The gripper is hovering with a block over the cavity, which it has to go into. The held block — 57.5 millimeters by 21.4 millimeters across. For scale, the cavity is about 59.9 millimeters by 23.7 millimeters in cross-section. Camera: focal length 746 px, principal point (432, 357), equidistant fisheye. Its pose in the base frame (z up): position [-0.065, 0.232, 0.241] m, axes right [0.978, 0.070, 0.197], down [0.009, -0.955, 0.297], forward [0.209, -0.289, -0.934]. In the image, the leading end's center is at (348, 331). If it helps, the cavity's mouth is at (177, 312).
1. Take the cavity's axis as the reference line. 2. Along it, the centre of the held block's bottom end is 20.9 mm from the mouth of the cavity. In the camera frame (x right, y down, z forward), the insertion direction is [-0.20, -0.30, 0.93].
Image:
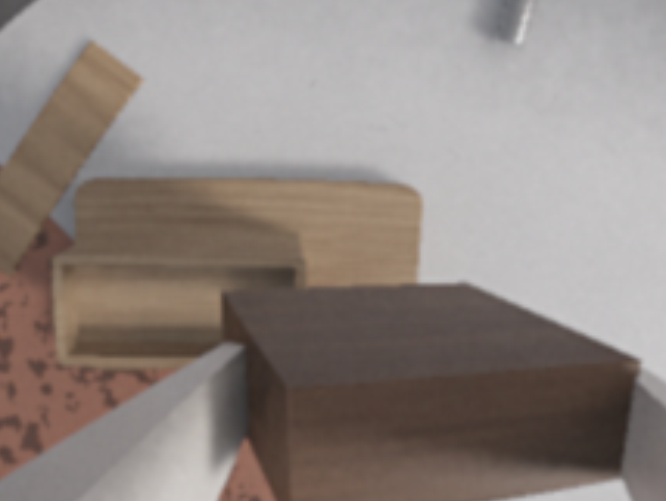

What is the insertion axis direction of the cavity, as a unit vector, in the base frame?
[0.00, 0.00, -1.00]

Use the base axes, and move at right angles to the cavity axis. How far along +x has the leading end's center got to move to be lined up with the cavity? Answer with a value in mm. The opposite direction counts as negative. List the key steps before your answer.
Move right ≈ -41.5 mm, along [1.00, 0.07, 0.00]
Move down in the image ≈ -1.9 mm, along [0.07, -1.00, 0.00]
x: -41.5 × 1.0 + -1.9 × 0.07 = -41.6 mm
=> -41.6

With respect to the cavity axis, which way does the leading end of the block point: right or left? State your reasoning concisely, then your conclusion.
Leading end at (348, 331)
50 mm back along its center line: (438, 406)
If it were straight, that would be at (377, 413)
The difference has a component of 62.3 px right
At about 6.05 px/mm, that's 62.3 / 6.05 = 10.3 mm
Its tail end leans asin(10.3 / 50) = 12° that way, so its leading end points left
=> left

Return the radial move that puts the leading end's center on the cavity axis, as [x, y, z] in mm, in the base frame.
[-41.5, -1.1, 0.0]

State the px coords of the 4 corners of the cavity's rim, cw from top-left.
(61, 265), (296, 266), (294, 358), (66, 356)

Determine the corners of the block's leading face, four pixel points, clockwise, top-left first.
(221, 290), (466, 281), (461, 368), (223, 386)

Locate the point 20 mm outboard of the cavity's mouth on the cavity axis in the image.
(165, 333)

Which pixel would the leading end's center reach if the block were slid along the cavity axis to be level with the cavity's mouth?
(341, 310)
